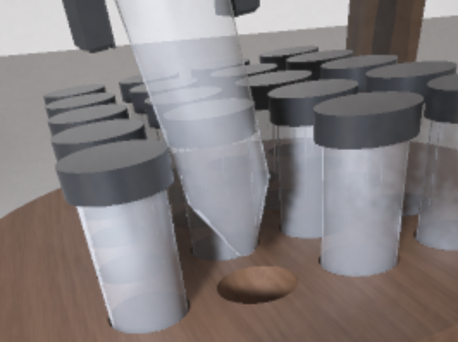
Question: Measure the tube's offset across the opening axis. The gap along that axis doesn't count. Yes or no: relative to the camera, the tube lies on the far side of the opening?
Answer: Yes

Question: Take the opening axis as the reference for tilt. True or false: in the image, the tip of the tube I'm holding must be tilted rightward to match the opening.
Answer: False

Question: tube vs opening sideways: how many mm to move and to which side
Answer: 3 mm, right

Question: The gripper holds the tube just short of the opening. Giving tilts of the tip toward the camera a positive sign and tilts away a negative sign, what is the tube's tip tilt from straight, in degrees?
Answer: -11.7°

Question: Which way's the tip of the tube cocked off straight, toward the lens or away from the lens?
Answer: Away
